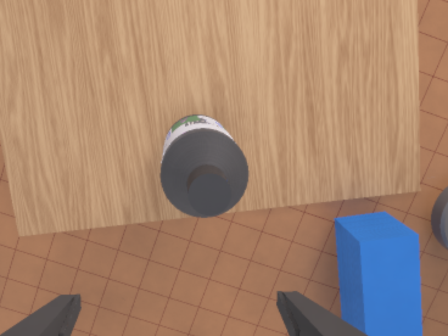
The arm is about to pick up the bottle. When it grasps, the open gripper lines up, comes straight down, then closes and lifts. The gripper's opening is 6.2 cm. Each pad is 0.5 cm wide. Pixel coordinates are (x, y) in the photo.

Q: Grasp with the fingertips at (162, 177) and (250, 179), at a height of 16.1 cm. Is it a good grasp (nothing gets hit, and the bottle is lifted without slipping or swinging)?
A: Yes.
